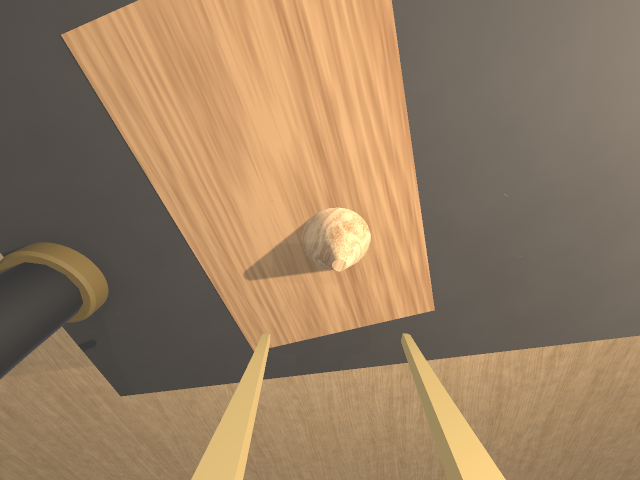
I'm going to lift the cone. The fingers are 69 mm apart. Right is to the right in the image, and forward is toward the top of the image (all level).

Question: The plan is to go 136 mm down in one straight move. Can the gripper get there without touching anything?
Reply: No
